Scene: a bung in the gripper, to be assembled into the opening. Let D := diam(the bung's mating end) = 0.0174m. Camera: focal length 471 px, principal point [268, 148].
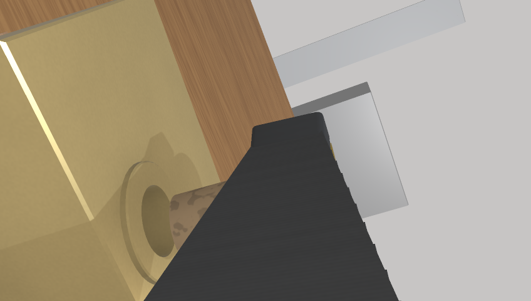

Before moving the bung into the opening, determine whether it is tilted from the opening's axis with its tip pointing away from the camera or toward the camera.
toward
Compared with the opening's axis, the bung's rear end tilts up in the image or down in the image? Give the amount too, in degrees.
1.5° up
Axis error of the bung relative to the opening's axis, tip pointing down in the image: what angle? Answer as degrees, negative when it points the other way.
1.5
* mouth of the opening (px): [159, 220]
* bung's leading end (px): [183, 227]
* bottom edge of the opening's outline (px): [165, 256]
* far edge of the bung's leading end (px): [194, 225]
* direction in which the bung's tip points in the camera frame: [-0.96, 0.24, 0.14]
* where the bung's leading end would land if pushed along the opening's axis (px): [158, 232]
